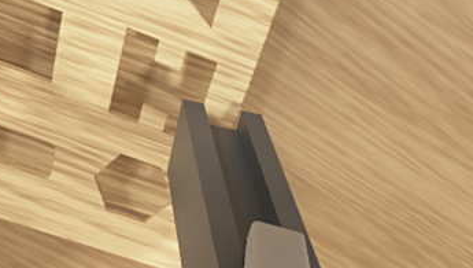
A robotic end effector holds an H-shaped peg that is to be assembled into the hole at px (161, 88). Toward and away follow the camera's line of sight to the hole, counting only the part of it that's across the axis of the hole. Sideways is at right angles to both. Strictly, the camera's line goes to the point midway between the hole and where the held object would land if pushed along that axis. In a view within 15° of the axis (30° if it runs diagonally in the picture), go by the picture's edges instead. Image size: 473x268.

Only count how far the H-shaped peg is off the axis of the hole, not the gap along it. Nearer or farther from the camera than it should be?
farther
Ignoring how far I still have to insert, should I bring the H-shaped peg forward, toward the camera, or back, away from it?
I should bring it forward.
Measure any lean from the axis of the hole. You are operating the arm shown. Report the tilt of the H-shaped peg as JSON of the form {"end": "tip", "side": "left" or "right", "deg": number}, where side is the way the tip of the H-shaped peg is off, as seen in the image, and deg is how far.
{"end": "tip", "side": "left", "deg": 13}
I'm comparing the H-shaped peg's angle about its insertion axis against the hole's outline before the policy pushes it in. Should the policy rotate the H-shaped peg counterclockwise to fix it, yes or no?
No.
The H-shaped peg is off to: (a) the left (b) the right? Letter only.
b
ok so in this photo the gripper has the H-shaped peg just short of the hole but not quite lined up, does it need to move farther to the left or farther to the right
farther to the left
